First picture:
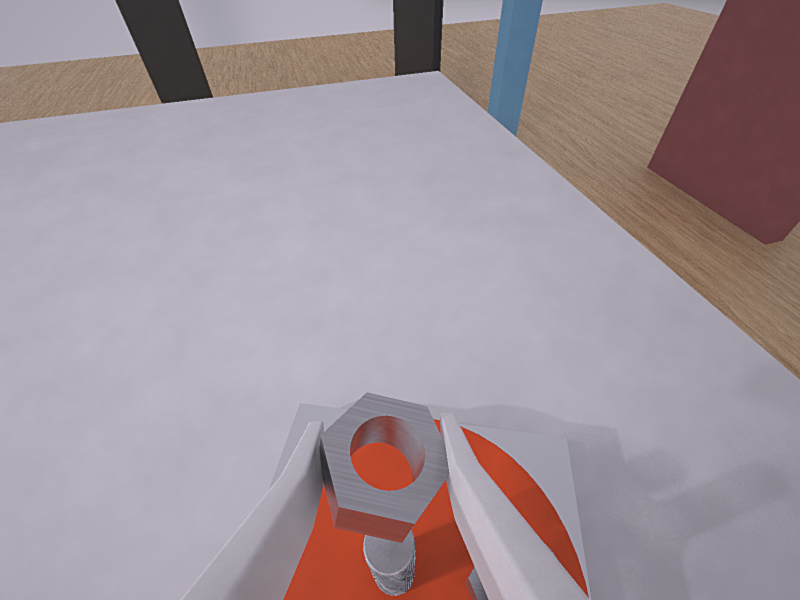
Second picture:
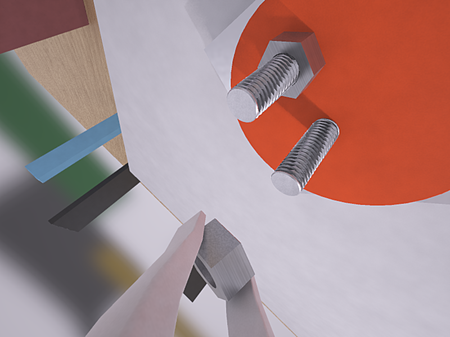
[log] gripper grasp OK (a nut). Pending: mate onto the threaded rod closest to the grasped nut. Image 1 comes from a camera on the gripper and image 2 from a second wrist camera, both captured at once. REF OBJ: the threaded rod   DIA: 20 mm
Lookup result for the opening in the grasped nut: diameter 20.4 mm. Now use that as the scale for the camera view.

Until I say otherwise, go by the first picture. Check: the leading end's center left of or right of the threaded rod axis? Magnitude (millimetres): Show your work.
Leading end at [379, 475], threaded rod at [388, 543]
Gap along the axis ≈ 47.4 mm
Pushed straight on, it lands at [386, 518]
Its miss has a component of 2.5 px left
Scale that way ≈ 2.62 px/mm
Offset = 2.5 / 2.62 = 1.0 mm
So: left, 1.0 mm

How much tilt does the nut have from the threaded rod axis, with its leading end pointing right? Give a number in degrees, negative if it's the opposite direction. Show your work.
Leading end at [379, 475]
10 mm back along its center line: [384, 461]
If it were straight, that would be at [376, 463]
The difference has a component of 7.3 px right
At about 3.57 px/mm, that's 7.3 / 3.57 = 2.0 mm
Its rear end leans asin(2.0 / 10) = 12° that way, so its leading end points left
So: -12

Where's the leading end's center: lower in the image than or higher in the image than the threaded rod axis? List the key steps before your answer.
Leading end at [379, 475], threaded rod at [388, 543]
Gap along the axis ≈ 47.4 mm
Pushed straight on, it lands at [386, 518]
Its miss has a component of 25.5 px up in the image
Scale that way ≈ 3.0 px/mm
Offset = 25.5 / 3.0 = 8.5 mm
So: higher
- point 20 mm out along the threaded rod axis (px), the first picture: [386, 530]
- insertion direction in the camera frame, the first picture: [0.02, 0.69, 0.73]
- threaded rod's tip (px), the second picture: [284, 184]
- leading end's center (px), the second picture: [229, 247]
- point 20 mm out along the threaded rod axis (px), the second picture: [266, 208]
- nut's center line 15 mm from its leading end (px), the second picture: [206, 266]
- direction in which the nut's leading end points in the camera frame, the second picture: [0.75, -0.46, 0.47]
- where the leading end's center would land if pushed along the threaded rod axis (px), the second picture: [275, 186]
